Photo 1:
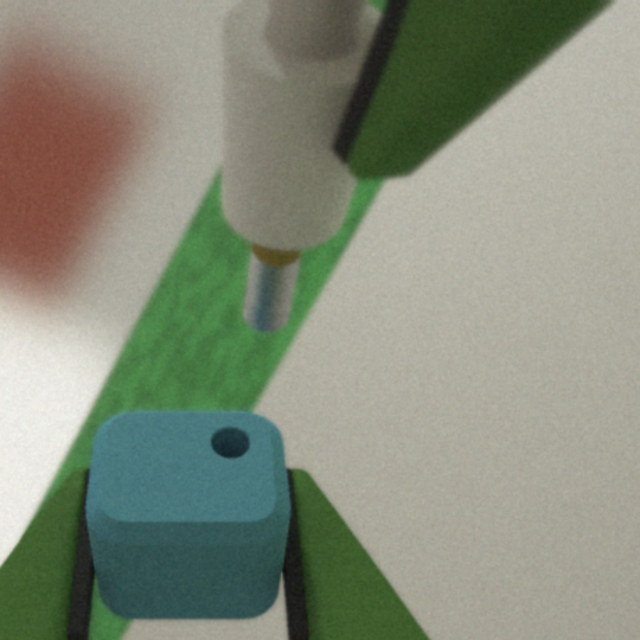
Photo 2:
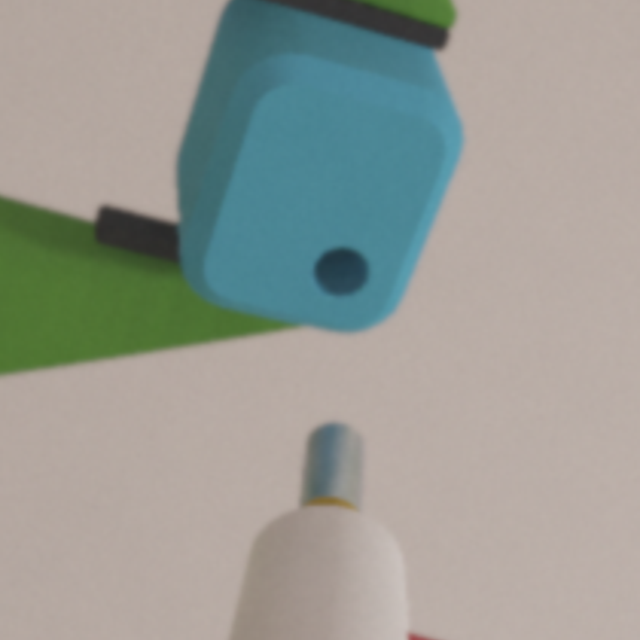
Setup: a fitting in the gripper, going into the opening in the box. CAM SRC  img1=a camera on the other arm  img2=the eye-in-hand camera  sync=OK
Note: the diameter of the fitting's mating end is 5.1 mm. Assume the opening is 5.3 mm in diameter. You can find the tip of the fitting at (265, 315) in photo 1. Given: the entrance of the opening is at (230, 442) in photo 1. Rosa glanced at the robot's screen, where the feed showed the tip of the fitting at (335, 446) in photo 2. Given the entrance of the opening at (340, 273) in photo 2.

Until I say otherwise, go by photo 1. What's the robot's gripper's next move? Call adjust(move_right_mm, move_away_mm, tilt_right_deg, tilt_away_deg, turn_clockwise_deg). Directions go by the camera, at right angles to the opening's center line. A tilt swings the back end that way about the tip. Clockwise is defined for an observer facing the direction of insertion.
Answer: adjust(-3.3, 1.9, -3, 8, 0)
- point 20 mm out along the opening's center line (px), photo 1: (235, 334)
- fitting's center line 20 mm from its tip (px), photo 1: (288, 176)
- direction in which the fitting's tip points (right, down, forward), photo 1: [-0.03, 0.62, 0.79]
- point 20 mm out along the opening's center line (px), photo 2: (365, 389)
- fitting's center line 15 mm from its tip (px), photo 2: (326, 557)
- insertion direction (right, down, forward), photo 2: [-0.11, -0.58, 0.81]
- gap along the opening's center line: 24.9 mm
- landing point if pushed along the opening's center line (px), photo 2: (307, 295)
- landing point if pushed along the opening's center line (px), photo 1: (254, 455)
